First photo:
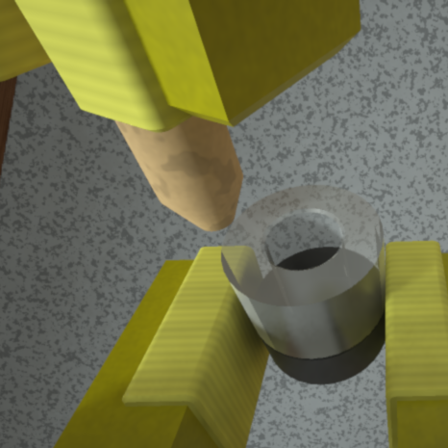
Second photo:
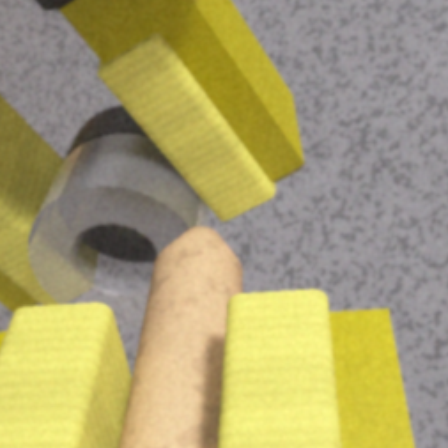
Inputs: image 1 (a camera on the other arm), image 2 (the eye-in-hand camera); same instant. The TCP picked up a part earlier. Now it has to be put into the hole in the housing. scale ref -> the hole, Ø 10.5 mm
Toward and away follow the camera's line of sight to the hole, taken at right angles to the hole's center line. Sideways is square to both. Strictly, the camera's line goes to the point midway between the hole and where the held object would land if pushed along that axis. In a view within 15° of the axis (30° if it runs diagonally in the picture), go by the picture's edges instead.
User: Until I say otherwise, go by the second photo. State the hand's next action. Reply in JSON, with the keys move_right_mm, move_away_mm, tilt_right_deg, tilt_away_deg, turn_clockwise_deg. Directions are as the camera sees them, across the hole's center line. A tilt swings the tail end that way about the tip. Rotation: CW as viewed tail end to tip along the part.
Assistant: {"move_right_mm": -9.7, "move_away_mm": 6.9, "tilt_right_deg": -1, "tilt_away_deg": -2, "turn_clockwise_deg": 0}
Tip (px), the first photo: (216, 219)
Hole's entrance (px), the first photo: (303, 237)
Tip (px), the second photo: (202, 242)
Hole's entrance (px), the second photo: (116, 261)
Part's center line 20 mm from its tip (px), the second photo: (187, 362)
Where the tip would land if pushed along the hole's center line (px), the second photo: (203, 233)
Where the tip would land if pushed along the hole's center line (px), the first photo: (221, 228)
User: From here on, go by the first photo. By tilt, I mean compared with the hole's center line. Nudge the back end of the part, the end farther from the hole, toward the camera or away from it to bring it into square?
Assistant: Toward the camera
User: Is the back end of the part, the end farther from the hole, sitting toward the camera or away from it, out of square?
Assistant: Away from it
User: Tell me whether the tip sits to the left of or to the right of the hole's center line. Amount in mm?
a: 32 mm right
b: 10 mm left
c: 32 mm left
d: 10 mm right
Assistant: b
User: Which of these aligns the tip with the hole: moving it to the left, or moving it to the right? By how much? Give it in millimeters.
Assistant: 10 mm right
